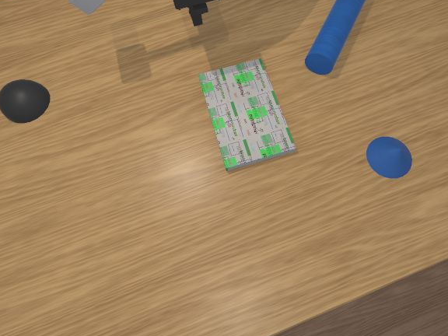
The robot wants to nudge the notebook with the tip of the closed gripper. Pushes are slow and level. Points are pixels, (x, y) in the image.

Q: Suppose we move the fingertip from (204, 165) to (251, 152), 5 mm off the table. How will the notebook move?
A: It slides, and turns counterclockwise by about 20° (seen from above).
